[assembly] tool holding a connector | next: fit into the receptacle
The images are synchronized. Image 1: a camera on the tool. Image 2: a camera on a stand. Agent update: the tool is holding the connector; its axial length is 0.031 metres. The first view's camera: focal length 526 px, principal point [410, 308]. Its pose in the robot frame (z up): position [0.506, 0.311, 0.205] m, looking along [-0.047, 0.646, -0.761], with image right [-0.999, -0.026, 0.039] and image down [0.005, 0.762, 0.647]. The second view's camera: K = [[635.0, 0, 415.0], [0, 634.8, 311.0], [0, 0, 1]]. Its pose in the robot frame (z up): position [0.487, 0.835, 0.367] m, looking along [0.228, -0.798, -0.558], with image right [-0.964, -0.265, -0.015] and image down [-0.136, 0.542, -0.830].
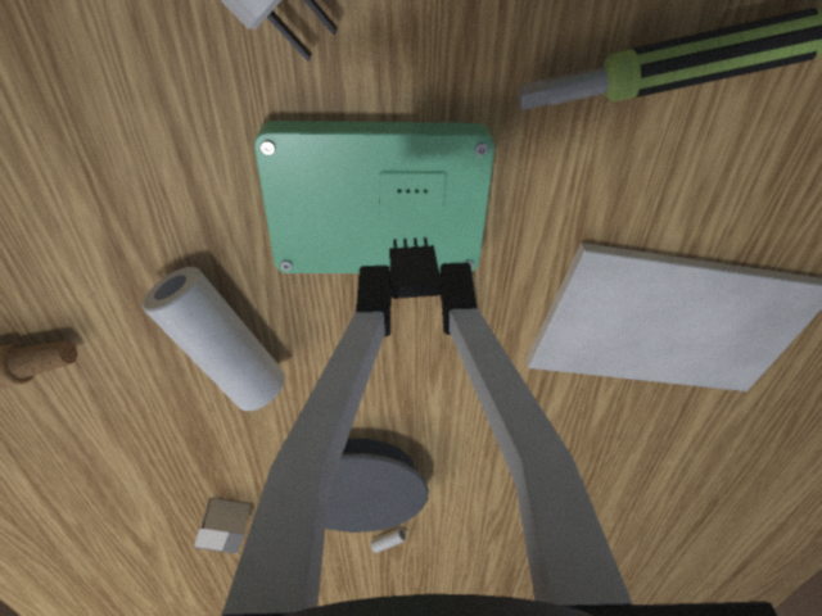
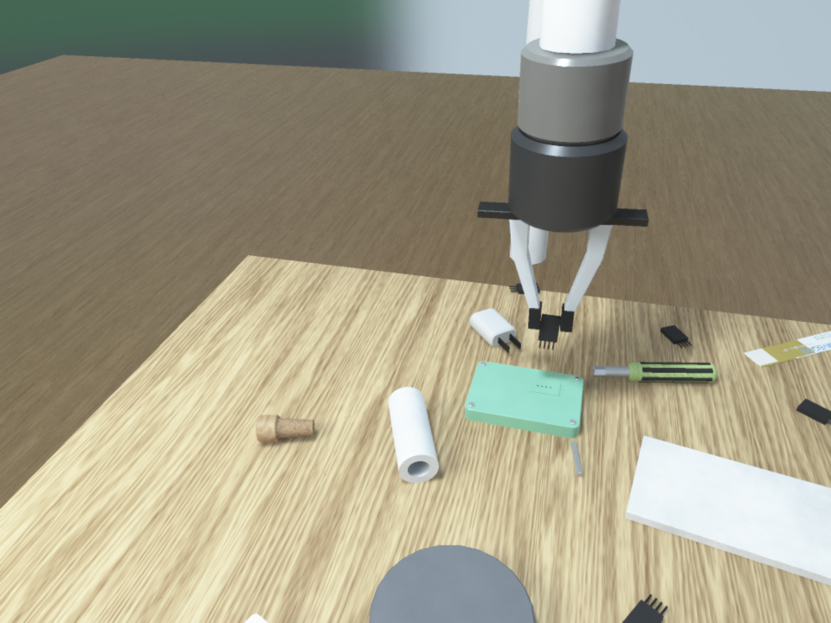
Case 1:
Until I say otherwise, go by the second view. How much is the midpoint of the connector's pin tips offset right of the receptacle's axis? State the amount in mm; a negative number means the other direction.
-2.5
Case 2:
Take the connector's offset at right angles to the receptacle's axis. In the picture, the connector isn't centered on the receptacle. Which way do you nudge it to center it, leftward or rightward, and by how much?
Rightward, 2.5 mm
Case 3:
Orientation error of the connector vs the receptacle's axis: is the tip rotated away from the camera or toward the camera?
Toward
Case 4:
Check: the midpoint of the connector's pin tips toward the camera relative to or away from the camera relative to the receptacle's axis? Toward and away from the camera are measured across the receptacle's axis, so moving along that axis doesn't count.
Away
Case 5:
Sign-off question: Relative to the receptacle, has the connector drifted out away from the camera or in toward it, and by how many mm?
Out away from the camera, 1.8 mm
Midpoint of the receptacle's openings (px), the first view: [412, 191]
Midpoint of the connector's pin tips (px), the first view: [410, 239]
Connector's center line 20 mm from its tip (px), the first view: [414, 271]
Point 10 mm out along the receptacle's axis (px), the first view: [413, 203]
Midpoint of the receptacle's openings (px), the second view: [544, 386]
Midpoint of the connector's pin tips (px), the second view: [546, 348]
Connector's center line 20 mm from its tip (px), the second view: [549, 328]
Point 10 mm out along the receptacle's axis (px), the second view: [545, 377]
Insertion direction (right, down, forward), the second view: [0.02, 0.83, 0.56]
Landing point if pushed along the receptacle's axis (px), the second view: [541, 384]
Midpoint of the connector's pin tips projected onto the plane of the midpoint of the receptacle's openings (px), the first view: [406, 187]
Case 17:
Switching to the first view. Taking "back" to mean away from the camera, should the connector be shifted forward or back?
back
